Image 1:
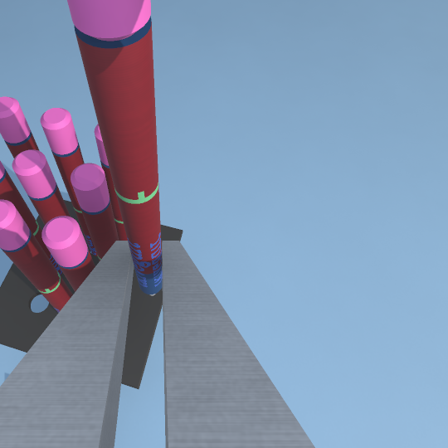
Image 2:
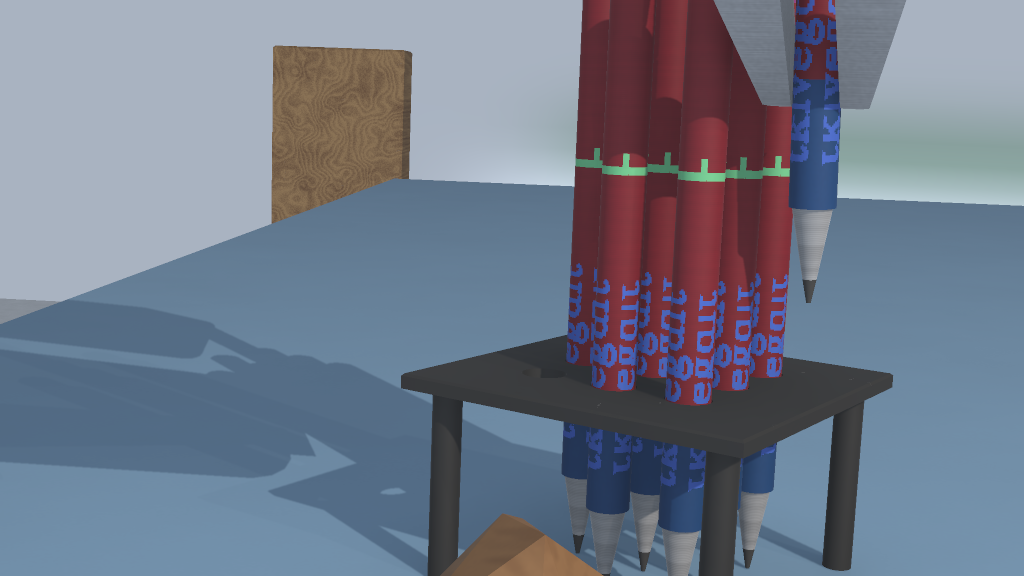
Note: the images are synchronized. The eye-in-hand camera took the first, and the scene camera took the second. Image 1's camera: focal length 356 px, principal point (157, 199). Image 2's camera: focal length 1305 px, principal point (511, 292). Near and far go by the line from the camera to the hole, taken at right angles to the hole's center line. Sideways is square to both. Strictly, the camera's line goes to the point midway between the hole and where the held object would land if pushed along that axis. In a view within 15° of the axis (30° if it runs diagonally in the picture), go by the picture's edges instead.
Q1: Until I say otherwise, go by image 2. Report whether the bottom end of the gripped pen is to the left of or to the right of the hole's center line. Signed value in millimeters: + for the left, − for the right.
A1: -40.9
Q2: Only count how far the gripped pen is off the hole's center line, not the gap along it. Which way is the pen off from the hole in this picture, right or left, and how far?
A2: Right, 40.9 mm
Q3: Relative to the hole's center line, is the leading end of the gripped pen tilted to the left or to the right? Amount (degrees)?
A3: right, 2.0 degrees
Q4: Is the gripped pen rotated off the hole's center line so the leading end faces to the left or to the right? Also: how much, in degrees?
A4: right, 2.0 degrees
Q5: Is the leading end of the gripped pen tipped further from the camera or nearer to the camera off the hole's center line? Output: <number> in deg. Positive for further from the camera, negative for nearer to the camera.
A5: 2.3
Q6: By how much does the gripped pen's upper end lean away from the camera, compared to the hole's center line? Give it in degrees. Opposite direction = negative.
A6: -2.3
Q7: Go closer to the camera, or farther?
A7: Farther.
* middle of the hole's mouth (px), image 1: (38, 302)
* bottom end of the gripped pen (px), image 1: (152, 295)
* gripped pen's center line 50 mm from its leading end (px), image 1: (143, 232)
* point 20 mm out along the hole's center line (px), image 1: (21, 284)
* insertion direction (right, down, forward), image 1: [0.00, 0.53, 0.85]
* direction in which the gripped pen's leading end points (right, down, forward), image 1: [0.03, 0.49, 0.87]
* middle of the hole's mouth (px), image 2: (544, 373)
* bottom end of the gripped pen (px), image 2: (808, 302)
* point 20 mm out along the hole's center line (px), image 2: (549, 253)
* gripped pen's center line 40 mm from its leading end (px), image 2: (819, 35)
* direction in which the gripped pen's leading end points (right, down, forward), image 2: [0.00, 0.98, 0.18]
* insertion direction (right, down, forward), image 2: [-0.04, 0.99, 0.15]
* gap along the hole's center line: 15.9 mm
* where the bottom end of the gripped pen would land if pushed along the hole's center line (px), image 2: (801, 404)
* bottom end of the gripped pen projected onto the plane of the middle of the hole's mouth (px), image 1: (153, 308)
